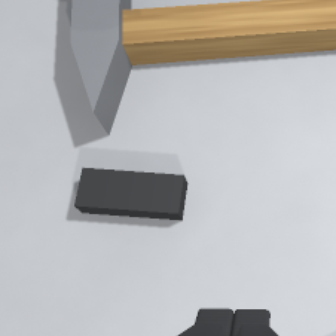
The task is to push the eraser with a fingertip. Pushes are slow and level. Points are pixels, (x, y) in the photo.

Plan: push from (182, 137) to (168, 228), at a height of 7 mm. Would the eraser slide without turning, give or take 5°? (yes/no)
no
